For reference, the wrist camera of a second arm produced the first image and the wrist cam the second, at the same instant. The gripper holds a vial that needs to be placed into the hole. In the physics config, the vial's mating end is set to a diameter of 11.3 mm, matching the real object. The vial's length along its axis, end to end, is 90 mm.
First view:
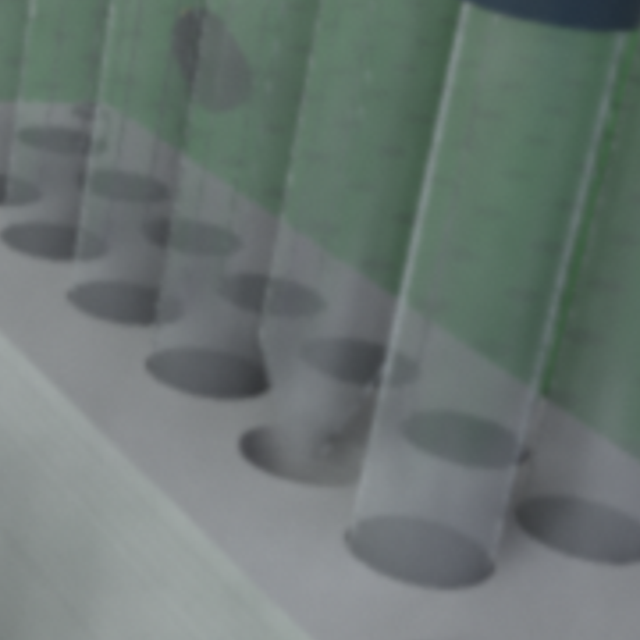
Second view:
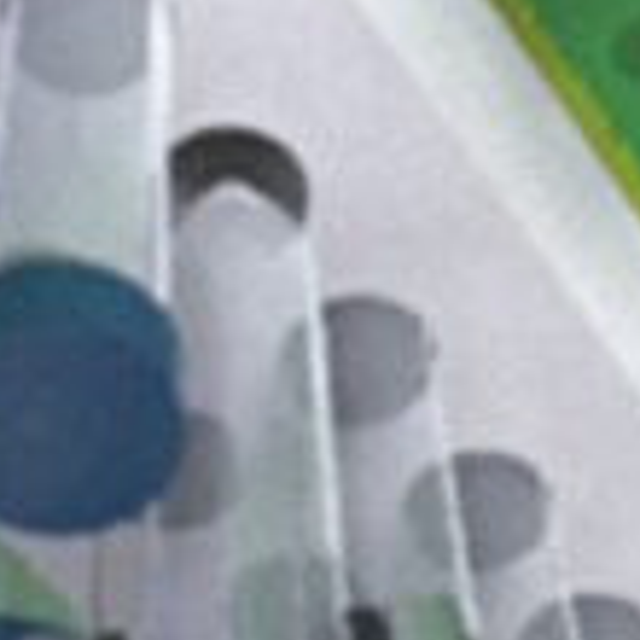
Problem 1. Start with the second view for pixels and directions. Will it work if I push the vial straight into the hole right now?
Yes. It's lined up and straight, so push it straight in.
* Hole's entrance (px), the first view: [305, 454]
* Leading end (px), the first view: [304, 452]
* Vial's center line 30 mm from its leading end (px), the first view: [371, 116]
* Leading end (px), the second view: [230, 199]
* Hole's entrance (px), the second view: [228, 198]
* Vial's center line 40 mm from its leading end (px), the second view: [242, 531]
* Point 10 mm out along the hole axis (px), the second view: [230, 270]
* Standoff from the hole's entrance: 0.2 mm
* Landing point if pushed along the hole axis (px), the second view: [230, 198]
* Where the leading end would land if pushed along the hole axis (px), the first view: [303, 454]
